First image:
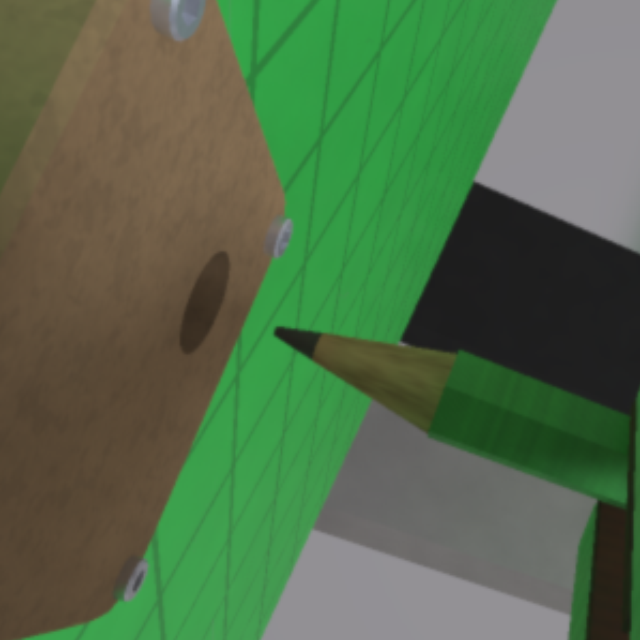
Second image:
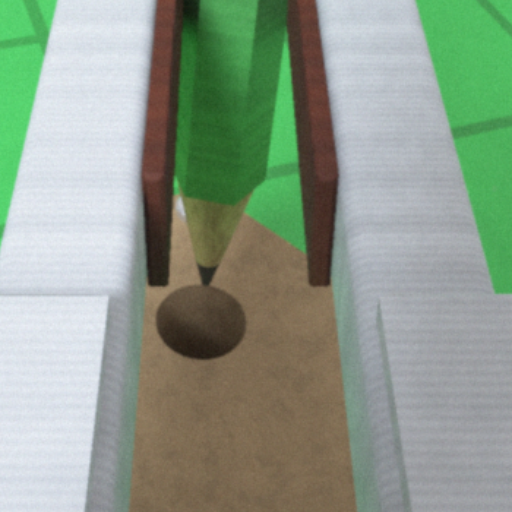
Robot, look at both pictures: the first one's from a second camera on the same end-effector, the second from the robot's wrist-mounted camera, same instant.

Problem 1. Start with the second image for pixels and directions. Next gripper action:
It's lined up and straight, so guide it straight in.
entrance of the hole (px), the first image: [205, 302]
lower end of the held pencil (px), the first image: [275, 330]
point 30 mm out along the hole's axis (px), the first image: [483, 408]
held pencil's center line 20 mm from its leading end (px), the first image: [459, 400]
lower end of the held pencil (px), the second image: [205, 282]
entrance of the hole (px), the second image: [201, 320]
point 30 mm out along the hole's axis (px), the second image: [219, 139]
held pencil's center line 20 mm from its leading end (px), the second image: [218, 159]
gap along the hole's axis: 0.0072 m
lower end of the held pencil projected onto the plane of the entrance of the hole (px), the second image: [201, 321]
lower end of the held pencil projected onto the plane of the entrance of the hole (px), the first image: [205, 304]
